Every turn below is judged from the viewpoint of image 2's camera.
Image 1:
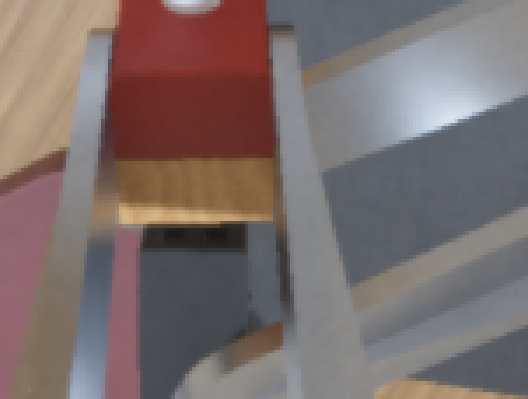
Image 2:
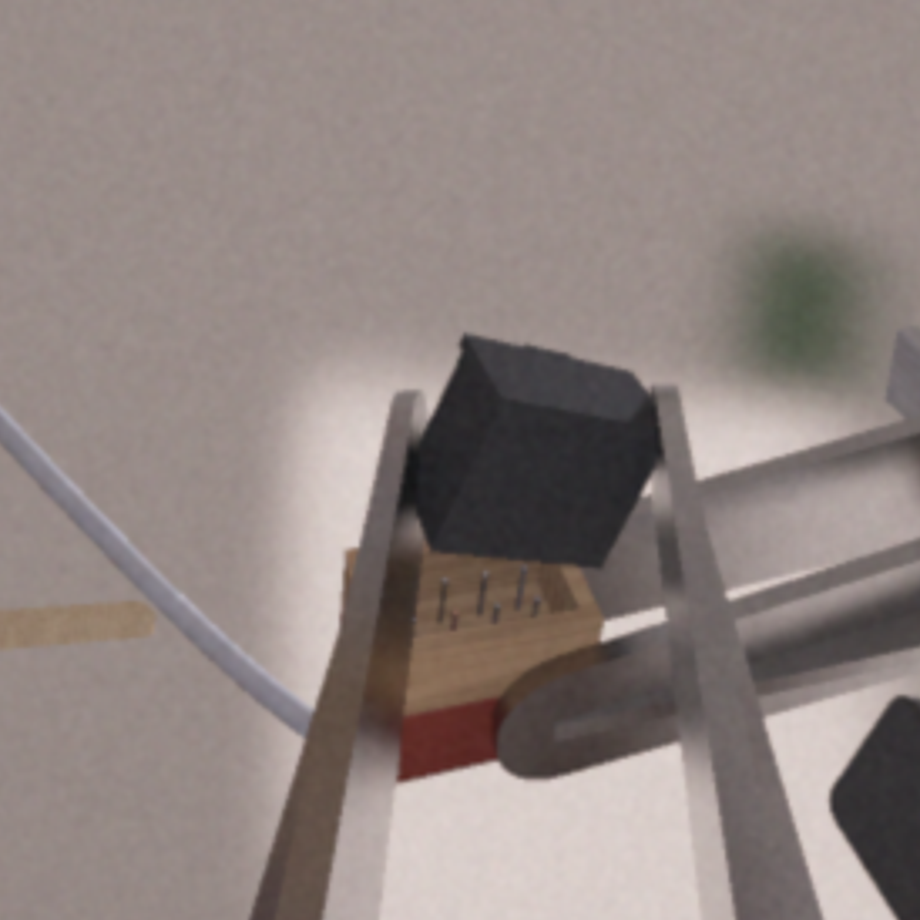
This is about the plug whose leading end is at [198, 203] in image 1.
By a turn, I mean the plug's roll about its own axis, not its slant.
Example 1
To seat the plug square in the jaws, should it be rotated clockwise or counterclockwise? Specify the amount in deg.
25° clockwise
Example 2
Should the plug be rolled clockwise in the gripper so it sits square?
Yes
